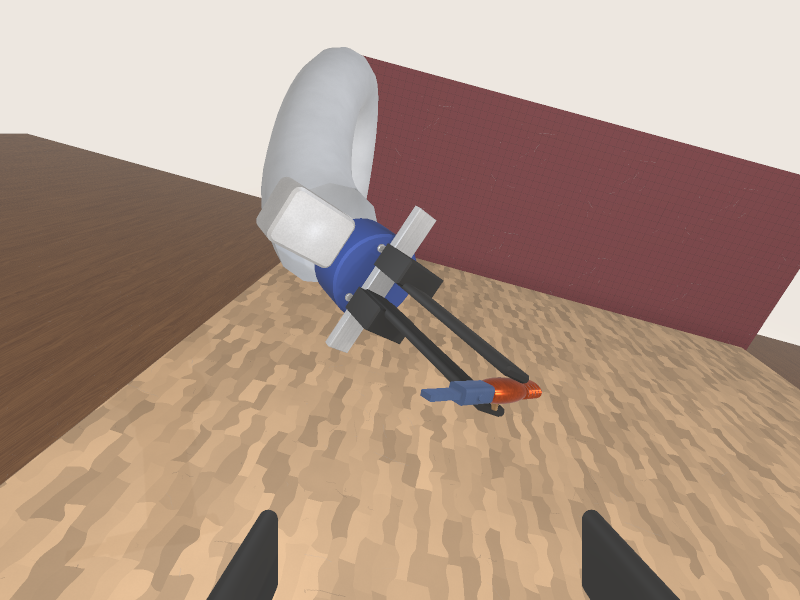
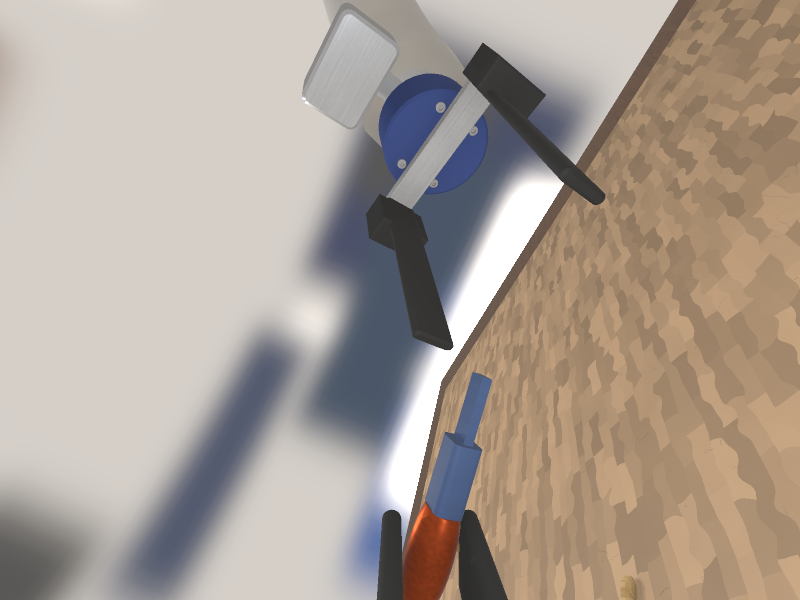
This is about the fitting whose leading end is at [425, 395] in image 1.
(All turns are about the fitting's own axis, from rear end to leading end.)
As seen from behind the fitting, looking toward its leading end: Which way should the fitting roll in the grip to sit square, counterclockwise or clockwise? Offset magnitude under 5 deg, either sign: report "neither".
Counterclockwise
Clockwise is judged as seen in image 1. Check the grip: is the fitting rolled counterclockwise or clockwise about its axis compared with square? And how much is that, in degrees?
Counterclockwise, 14.2 deg
